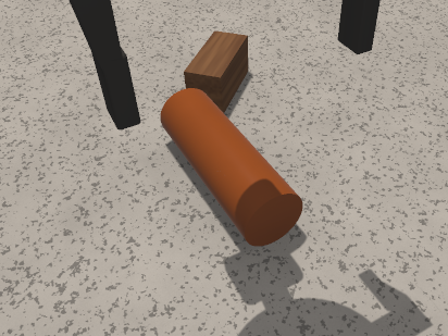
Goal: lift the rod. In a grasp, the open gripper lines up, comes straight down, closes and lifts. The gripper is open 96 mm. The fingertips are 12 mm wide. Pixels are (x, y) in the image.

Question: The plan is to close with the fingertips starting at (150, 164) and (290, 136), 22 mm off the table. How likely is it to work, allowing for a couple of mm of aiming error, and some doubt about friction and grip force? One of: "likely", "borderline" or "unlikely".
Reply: borderline
